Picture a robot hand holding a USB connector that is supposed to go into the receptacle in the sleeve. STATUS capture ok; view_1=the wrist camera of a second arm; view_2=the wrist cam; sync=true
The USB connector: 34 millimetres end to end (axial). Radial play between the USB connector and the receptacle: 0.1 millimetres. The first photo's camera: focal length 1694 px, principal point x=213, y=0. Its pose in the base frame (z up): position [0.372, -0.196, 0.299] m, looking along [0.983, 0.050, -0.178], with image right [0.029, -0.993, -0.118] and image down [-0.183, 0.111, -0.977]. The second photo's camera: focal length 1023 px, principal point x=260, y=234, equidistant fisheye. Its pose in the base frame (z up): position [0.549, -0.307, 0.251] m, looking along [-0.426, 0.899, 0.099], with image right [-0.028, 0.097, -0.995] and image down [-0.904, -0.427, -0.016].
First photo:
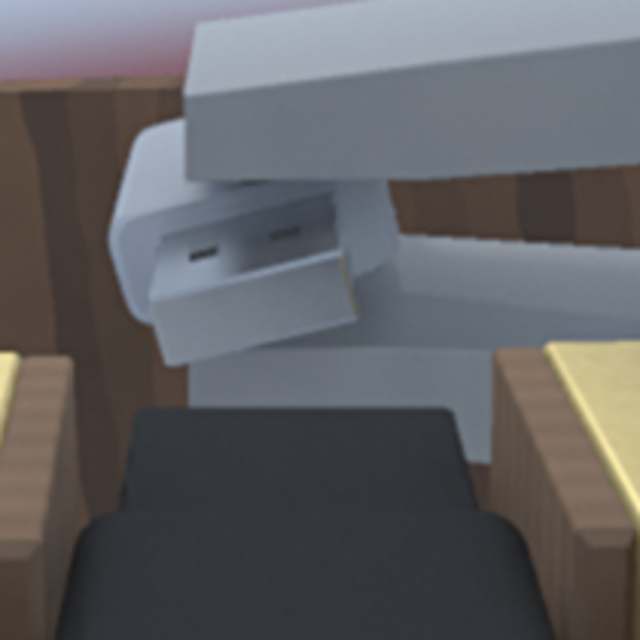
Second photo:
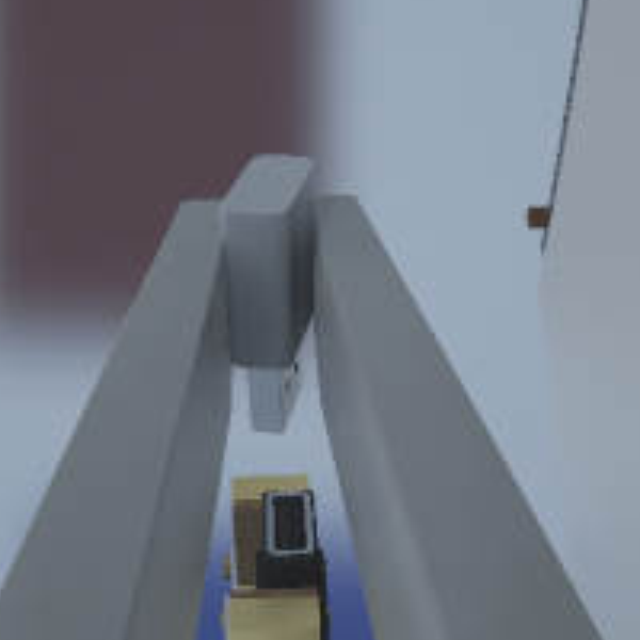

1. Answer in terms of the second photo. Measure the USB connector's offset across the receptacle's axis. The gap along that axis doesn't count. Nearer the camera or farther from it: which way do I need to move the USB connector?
Nearer the camera.
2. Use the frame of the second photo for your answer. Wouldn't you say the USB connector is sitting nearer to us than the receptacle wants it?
No
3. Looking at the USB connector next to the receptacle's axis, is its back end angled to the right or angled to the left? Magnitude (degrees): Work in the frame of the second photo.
0°
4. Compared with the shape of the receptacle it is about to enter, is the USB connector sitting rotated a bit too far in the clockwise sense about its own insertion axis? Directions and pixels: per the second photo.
Yes
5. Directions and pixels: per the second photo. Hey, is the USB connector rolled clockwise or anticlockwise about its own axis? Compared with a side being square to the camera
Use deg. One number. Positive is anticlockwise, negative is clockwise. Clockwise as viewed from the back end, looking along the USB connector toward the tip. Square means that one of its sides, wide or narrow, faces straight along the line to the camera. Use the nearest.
-15
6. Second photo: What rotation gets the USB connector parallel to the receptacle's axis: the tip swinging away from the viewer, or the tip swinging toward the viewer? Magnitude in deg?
0°
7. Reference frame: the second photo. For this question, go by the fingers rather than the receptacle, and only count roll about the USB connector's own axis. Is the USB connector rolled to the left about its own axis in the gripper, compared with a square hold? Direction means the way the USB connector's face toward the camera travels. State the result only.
Yes
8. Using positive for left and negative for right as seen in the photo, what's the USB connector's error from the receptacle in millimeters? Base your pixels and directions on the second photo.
+1.3 mm
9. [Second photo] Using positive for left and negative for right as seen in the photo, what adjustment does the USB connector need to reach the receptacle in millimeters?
-1.3 mm
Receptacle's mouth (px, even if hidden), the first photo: x=294, y=480
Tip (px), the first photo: x=253, y=310
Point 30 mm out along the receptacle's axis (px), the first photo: x=285, y=267
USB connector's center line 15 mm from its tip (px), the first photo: x=254, y=229
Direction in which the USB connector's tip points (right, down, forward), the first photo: [-0.03, 0.19, -0.98]
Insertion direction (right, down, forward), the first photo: [-0.03, 0.19, -0.98]
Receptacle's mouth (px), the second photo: x=289, y=522
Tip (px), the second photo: x=277, y=408
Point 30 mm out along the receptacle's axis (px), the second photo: x=285, y=349
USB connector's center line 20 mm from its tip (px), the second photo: x=272, y=280
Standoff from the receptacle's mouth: 19.1 mm
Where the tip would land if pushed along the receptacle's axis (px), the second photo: x=280, y=513
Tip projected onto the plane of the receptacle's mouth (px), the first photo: x=251, y=456
